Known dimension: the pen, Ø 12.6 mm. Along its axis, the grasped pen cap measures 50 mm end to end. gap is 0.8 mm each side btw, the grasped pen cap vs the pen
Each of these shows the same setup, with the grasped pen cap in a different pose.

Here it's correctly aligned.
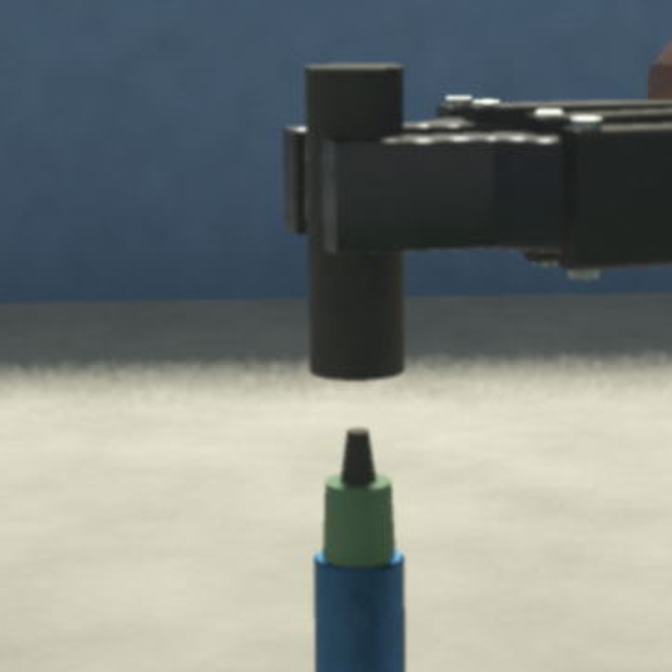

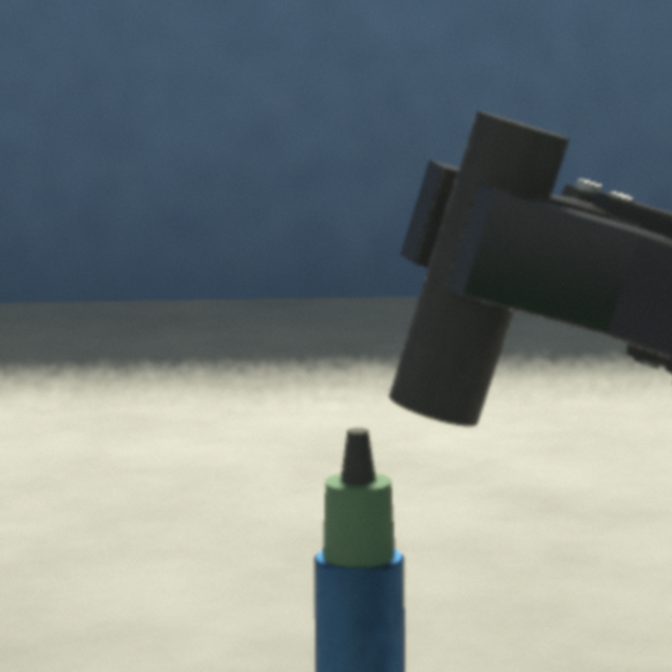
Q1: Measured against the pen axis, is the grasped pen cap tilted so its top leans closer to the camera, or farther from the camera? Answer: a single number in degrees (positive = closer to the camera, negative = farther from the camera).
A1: -2

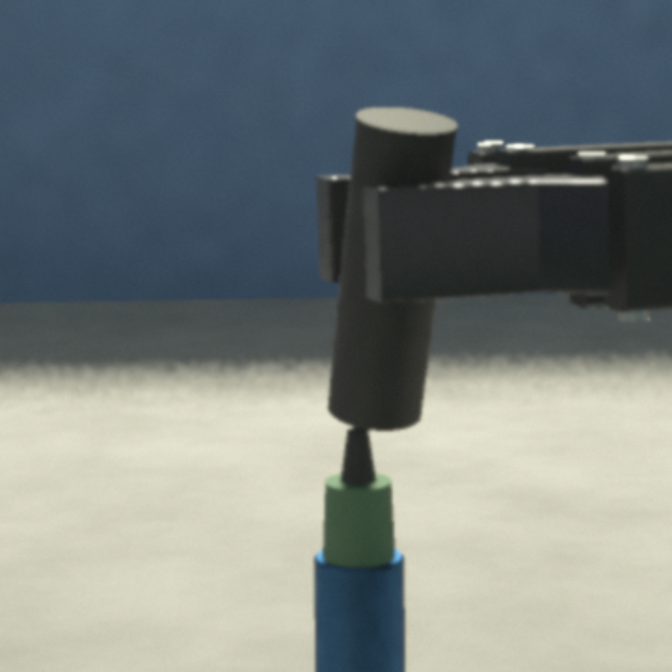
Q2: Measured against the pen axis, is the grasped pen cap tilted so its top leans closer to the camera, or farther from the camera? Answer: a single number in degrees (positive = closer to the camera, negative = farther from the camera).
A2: 9
